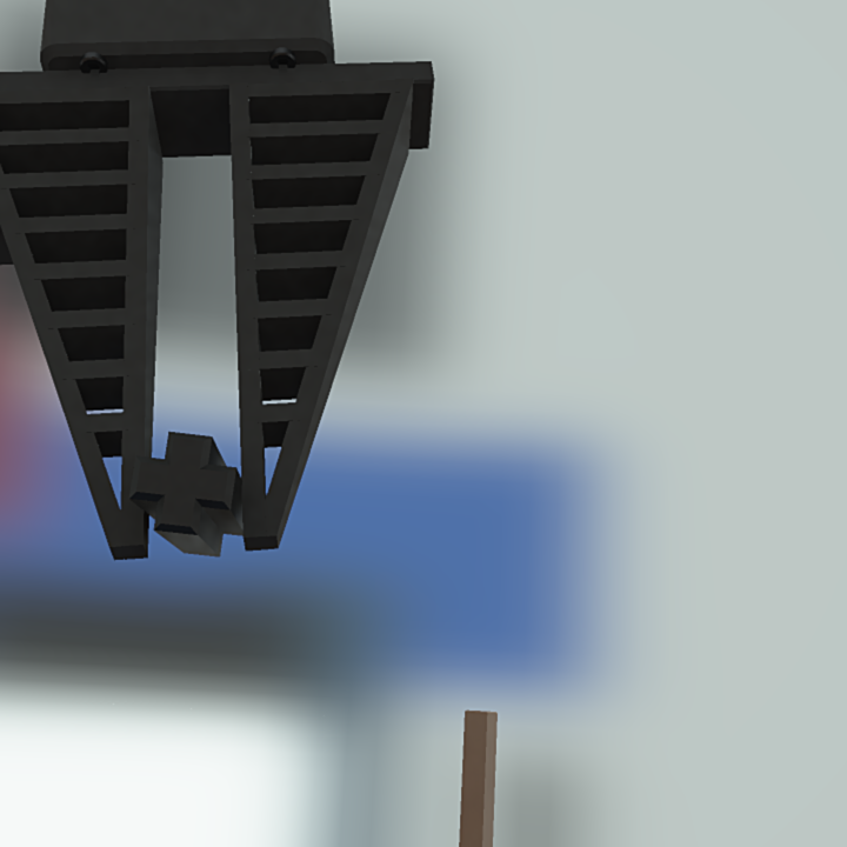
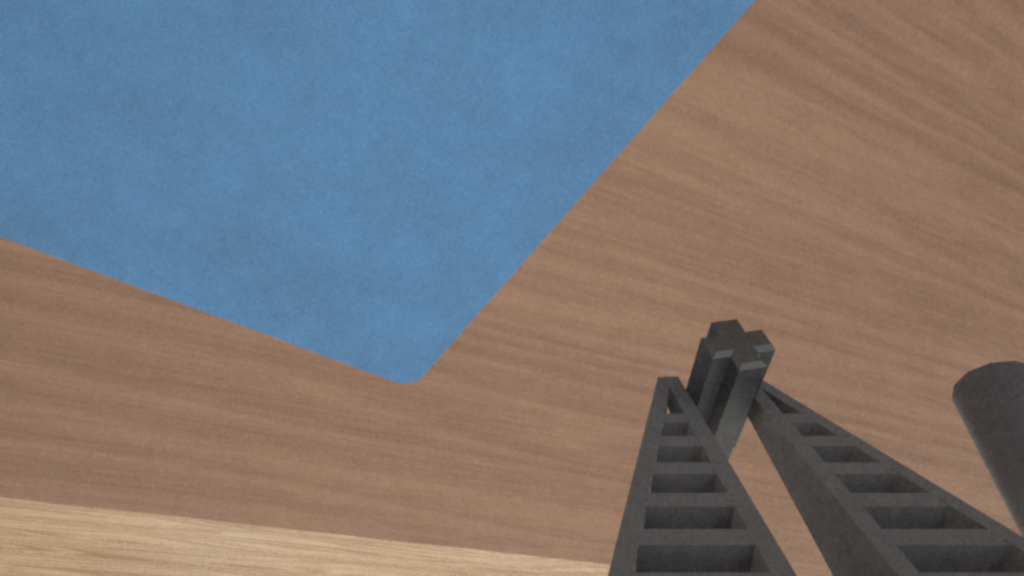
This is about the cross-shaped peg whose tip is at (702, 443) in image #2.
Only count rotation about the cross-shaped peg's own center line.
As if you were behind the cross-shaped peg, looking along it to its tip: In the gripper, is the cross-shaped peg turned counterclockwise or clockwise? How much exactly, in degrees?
Counterclockwise, 10°
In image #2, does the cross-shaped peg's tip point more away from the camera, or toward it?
Away
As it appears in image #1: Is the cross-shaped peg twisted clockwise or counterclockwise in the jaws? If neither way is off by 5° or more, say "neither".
Clockwise
